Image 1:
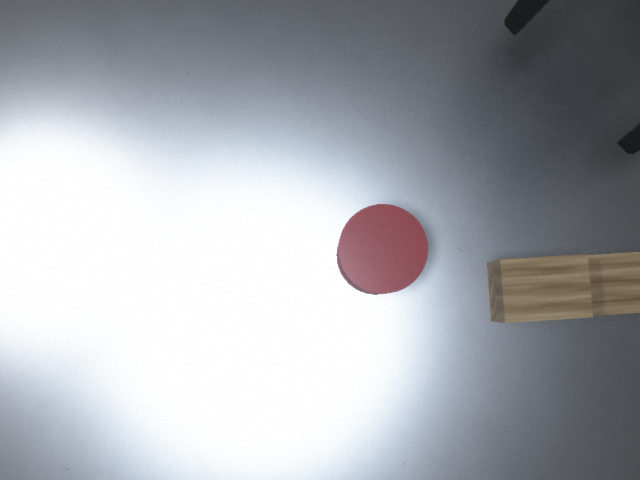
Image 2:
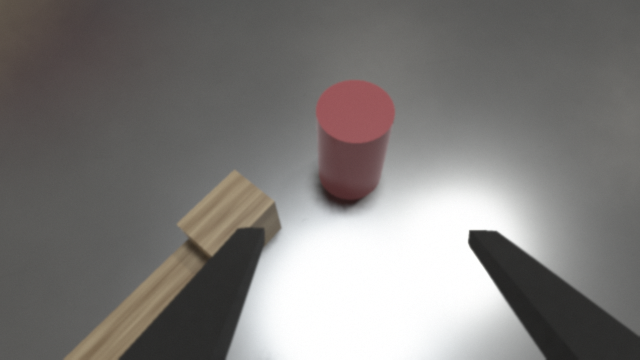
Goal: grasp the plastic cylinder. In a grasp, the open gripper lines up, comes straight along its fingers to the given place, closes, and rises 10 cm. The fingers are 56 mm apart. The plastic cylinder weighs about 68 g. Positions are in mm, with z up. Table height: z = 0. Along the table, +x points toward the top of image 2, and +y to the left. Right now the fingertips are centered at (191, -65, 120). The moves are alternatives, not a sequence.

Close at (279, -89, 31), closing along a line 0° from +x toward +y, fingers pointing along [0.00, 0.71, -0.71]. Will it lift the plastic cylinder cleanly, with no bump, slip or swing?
No

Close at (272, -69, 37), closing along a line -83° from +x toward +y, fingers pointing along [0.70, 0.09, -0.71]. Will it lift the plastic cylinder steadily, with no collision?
Yes.
